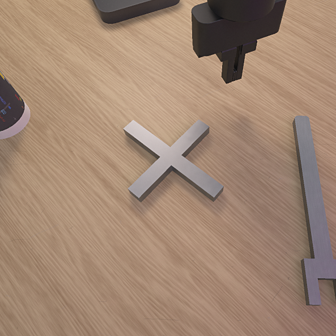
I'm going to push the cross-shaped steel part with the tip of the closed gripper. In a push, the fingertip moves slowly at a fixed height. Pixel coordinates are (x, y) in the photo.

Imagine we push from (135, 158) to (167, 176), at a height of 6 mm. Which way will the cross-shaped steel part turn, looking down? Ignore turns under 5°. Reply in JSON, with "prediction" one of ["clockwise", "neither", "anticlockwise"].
{"prediction": "anticlockwise"}
